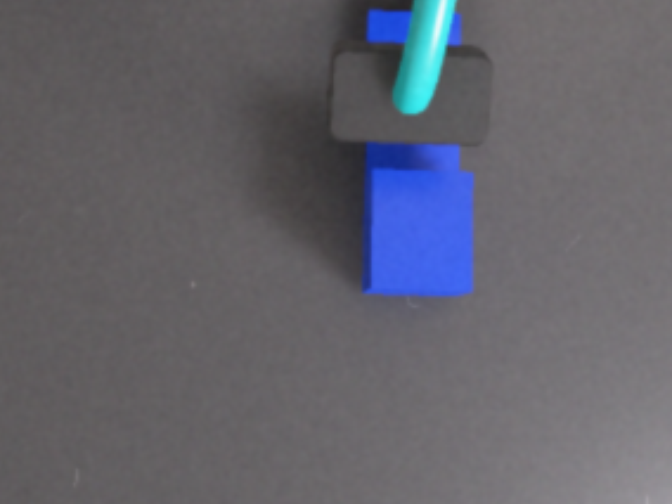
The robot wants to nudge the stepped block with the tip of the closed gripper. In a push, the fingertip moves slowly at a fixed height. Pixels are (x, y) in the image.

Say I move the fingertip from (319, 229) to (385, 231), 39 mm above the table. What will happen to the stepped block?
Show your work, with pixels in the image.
In the image, it goes mostly right.
The center of mass is at (414, 194). Projected to the push's height, it's at (418, 189).
The push's line passes below the center of mass.
Pushing right, below the center of mass, turns it counterclockwise.
Answer: It slides, and turns counterclockwise by about 10° (seen from above).
